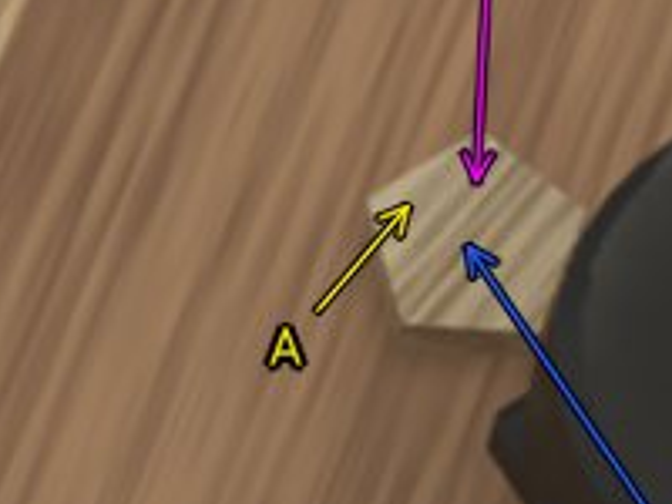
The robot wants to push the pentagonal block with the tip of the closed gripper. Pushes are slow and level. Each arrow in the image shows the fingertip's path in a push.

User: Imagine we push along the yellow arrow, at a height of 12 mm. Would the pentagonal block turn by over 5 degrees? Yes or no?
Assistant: Yes
